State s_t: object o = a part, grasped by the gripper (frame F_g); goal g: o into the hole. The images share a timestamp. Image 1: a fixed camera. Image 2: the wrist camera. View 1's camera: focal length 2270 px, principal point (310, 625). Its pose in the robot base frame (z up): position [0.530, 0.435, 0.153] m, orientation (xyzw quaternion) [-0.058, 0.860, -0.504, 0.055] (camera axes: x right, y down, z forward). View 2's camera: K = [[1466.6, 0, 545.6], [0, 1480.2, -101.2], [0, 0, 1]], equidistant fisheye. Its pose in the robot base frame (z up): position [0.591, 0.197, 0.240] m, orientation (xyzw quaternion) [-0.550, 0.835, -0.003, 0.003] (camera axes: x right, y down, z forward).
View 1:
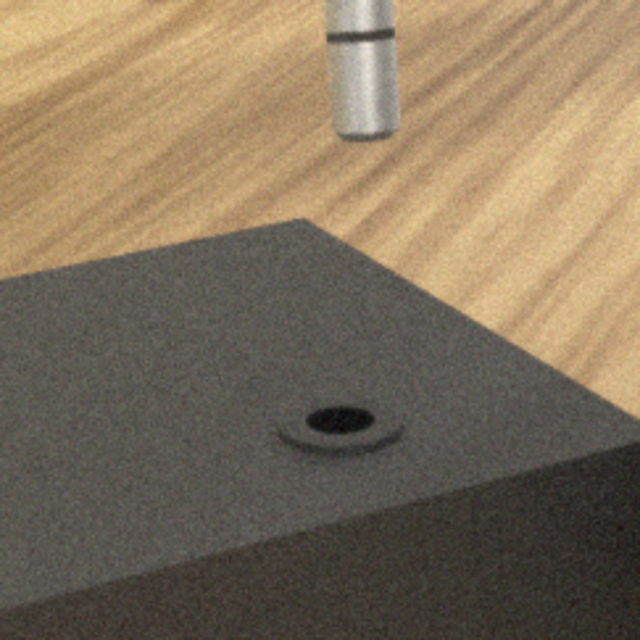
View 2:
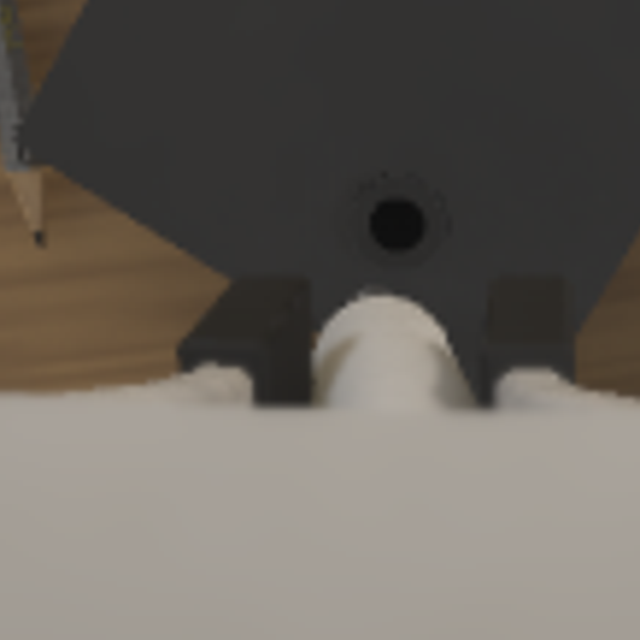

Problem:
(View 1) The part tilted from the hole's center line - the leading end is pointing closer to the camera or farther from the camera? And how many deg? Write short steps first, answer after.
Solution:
If it were straight, the part would be seen about 73° from end-on
It's seen about 84° from end-on
Its rear end leans 84 - 73 = 11° farther from the camera, so its leading end points closer to the camera
Answer: 11° closer
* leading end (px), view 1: (367, 139)
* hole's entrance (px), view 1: (340, 420)
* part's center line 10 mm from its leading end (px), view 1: (360, 29)
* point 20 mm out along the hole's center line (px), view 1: (334, 228)
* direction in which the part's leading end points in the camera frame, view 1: [0.07, 0.95, 0.31]
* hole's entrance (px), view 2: (397, 224)
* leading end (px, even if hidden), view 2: (374, 315)
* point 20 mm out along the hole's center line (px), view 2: (379, 262)
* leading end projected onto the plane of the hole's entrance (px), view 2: (401, 253)
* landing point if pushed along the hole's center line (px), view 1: (374, 426)
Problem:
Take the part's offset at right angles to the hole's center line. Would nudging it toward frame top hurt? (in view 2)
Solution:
No
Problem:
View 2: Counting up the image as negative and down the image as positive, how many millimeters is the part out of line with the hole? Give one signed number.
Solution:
+3.7 mm
